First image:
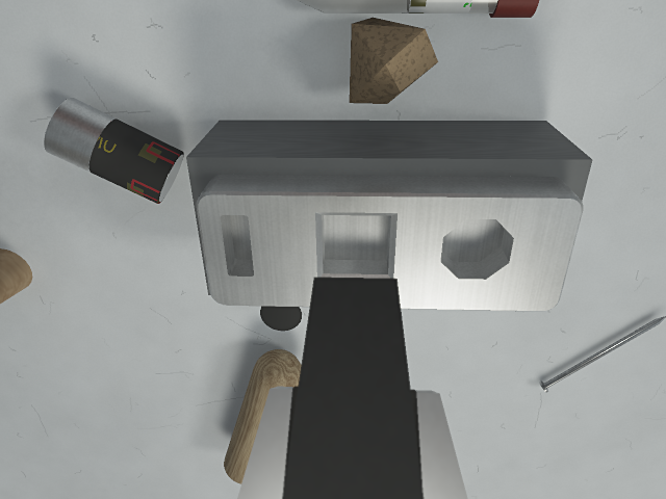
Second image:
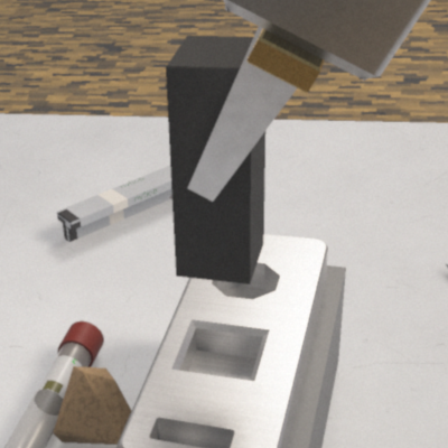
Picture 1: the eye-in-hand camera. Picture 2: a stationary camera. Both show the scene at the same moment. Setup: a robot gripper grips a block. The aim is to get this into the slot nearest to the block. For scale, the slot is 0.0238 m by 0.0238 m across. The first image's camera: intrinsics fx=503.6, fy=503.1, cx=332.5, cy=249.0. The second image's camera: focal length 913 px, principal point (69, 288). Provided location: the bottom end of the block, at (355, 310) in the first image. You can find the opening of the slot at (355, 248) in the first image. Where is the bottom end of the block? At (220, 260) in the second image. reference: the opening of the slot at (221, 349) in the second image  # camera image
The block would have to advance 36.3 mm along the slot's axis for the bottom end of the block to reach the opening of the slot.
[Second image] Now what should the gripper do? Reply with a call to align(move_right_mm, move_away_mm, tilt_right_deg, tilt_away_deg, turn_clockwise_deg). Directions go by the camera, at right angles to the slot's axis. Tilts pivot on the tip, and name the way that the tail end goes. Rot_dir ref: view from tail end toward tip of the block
align(-0.1, 0.0, 0, 0, 0)
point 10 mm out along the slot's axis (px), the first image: (355, 263)
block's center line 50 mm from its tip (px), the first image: (353, 458)
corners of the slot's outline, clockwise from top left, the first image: (321, 217), (391, 218), (388, 277), (322, 276)
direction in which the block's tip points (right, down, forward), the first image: [0.05, -0.49, 0.87]
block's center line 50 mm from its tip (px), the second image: (218, 115)
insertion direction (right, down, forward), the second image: [0.11, 0.81, 0.57]
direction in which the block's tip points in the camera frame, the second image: [0.11, 0.81, 0.57]
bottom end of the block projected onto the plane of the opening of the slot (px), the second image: (222, 349)
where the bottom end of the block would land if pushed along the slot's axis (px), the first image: (355, 248)
